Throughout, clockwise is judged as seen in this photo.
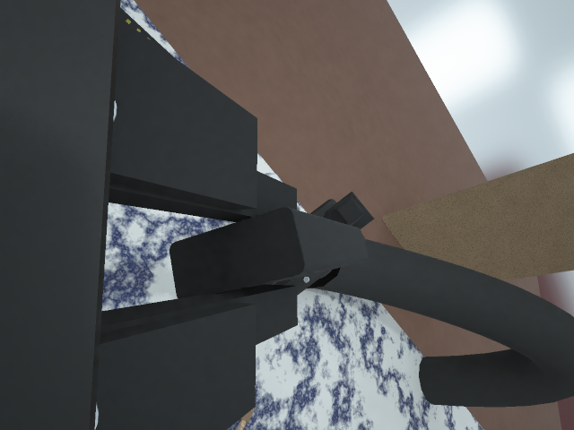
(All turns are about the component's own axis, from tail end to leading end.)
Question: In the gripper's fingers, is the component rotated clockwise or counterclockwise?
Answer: Counterclockwise
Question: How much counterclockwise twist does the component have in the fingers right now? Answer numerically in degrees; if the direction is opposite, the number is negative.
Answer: 13
